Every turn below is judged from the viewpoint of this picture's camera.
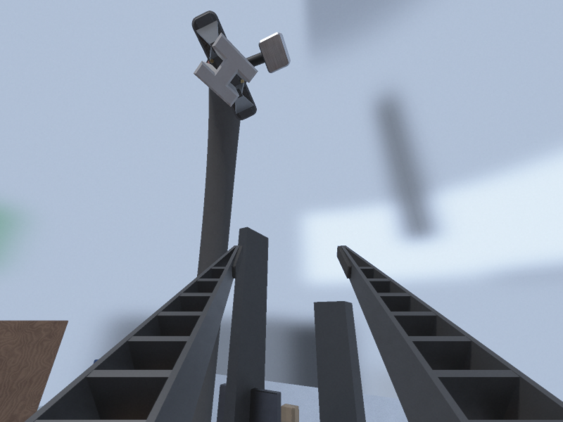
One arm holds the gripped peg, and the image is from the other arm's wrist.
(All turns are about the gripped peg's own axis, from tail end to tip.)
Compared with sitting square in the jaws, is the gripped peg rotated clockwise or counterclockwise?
Counterclockwise
